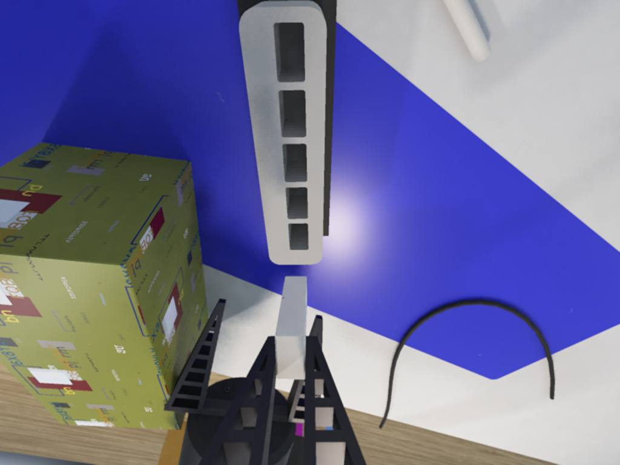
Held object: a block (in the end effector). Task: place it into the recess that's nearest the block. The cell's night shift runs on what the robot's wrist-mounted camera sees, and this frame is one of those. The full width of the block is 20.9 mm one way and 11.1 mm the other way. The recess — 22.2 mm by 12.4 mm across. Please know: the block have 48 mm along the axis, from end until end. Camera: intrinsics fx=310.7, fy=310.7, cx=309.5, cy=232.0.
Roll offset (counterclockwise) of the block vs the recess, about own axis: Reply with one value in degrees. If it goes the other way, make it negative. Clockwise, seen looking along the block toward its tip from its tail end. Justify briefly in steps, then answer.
Across its tip, its midline runs from (286, 294) to (305, 294)
Matched to the recess, that would run from (286, 294) to (305, 293)
So it's rolled about 1° clockwise
Final answer: -1
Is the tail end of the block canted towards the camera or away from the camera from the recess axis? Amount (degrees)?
21° towards
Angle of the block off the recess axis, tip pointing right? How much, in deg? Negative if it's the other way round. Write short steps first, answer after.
Tip at (296, 294)
30 mm back along its center line: (293, 329)
If it were straight, that would be at (293, 347)
The difference has a component of 1.7 px left
At about 2.29 px/mm, that's 1.7 / 2.29 = 0.7 mm
Its tail end leans asin(0.7 / 30) = 1° that way, so its tip points right
Final answer: 1
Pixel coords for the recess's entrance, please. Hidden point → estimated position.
(298, 237)
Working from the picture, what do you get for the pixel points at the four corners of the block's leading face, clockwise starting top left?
(286, 276), (305, 277), (305, 310), (287, 310)
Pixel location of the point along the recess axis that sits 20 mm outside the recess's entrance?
(297, 259)
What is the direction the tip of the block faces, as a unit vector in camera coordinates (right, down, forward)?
[0.00, -0.32, 0.95]
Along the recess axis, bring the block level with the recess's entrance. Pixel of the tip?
(298, 237)
